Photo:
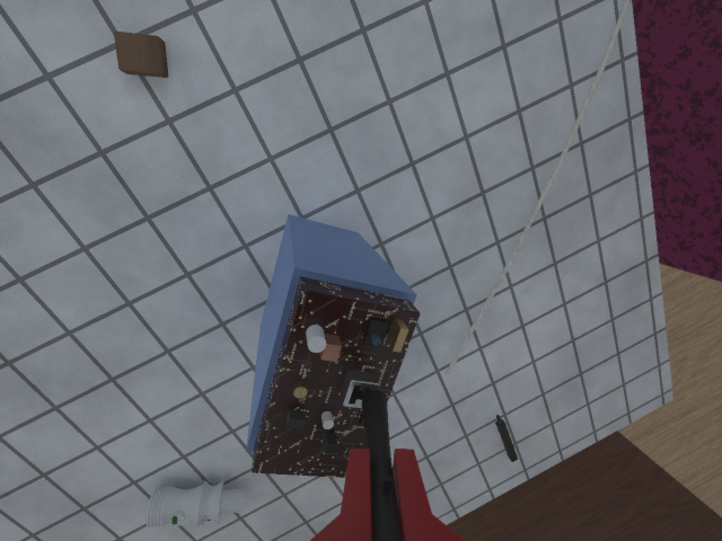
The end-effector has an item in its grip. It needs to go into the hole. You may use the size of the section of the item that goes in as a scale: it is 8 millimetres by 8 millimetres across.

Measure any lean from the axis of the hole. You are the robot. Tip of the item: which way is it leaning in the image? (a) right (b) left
a
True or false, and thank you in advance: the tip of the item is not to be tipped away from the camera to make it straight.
True
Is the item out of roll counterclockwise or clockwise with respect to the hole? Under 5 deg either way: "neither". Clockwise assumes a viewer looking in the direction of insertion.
Counterclockwise
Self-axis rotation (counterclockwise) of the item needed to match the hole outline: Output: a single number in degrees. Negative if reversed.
-12
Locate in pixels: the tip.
(373, 393)
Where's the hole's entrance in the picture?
(361, 395)
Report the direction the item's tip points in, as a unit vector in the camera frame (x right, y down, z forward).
[-0.03, -0.31, 0.95]
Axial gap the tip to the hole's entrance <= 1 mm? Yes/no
Yes
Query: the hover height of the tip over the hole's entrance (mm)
0.6 mm
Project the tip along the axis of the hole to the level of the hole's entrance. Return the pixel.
(372, 392)
